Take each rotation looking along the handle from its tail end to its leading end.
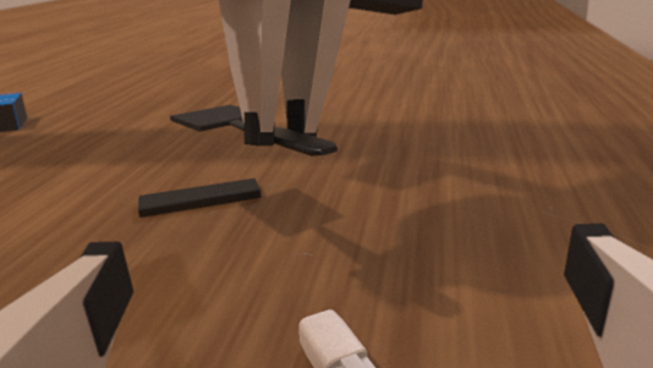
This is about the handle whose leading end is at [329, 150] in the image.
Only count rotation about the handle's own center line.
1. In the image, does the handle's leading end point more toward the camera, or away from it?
Toward
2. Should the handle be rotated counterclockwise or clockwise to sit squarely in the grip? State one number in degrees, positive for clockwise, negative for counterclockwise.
-11.6
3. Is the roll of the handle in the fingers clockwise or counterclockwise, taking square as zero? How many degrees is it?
Clockwise, 11.6°
